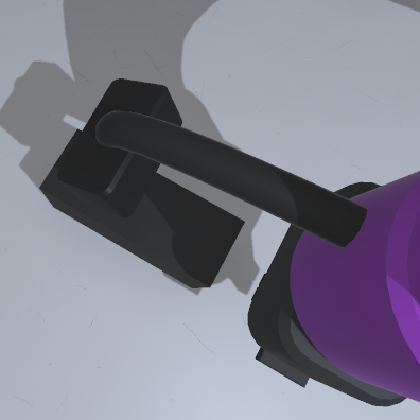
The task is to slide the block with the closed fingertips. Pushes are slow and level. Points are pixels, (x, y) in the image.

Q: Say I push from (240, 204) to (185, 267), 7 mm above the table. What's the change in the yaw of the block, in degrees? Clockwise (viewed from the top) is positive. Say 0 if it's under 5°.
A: 39
